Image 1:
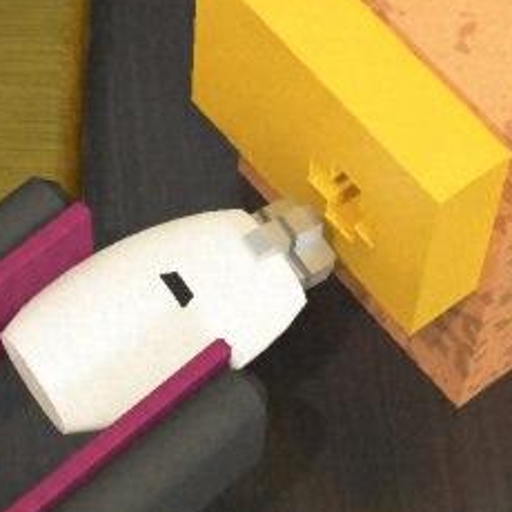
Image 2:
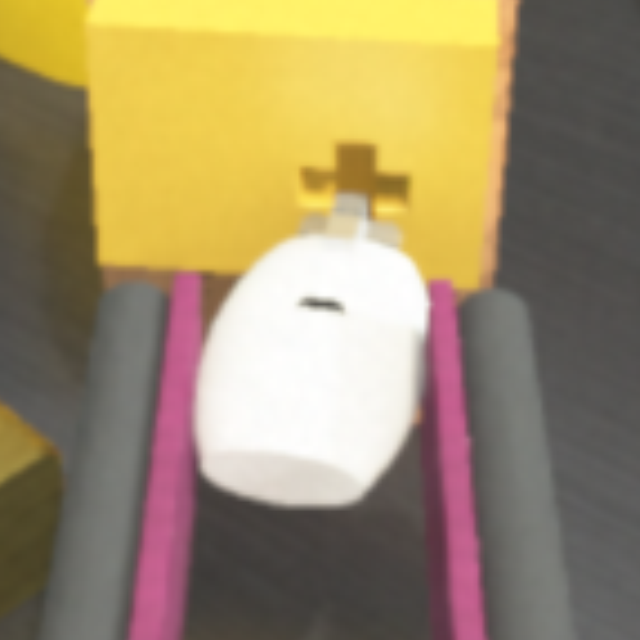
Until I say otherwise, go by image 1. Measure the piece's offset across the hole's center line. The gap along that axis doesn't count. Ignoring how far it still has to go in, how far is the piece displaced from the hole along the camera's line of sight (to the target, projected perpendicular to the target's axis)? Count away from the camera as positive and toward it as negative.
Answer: +2 mm
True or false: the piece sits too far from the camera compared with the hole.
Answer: True
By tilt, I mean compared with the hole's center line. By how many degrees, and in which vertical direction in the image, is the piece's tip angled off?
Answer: 6° down
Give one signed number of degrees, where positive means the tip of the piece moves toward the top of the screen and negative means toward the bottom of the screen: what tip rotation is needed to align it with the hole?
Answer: 6
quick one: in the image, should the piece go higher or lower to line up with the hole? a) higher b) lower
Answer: a
